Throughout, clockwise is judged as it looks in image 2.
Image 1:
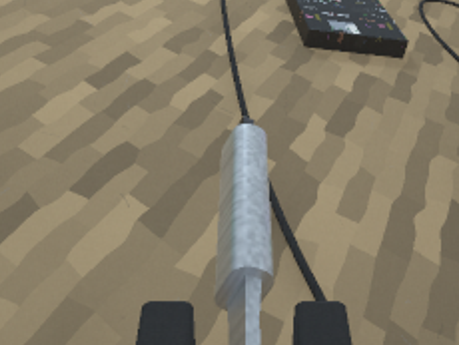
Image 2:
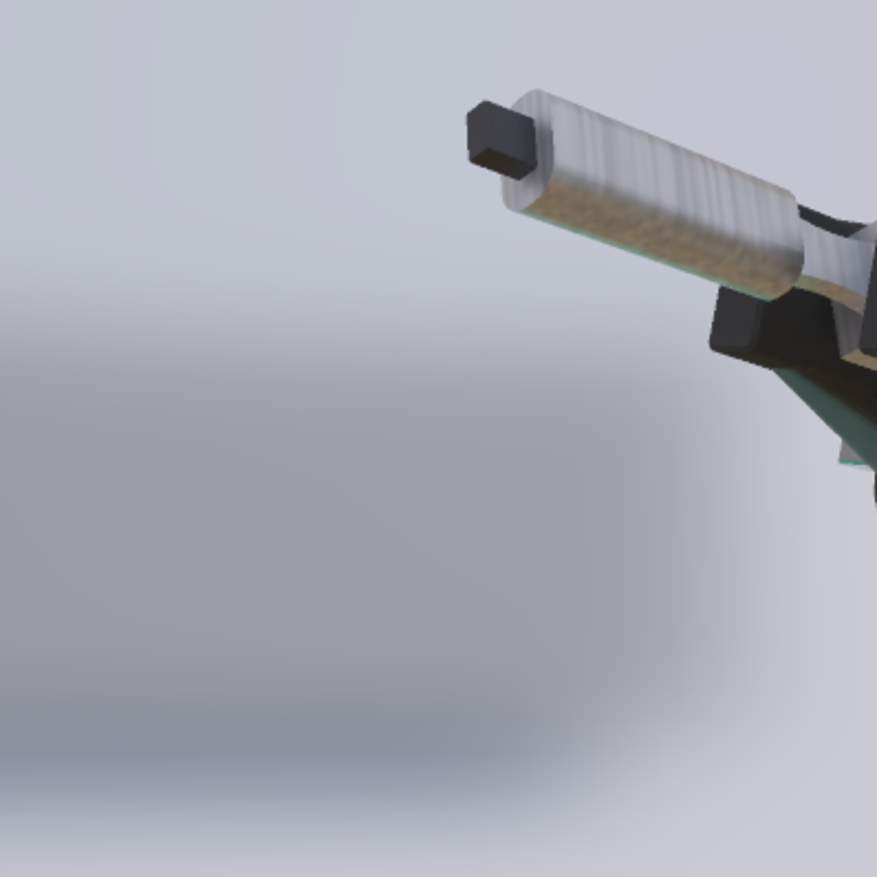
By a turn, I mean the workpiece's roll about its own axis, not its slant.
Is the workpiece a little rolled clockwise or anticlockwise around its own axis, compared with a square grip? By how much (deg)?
Anticlockwise, 25°
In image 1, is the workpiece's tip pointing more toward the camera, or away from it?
Away
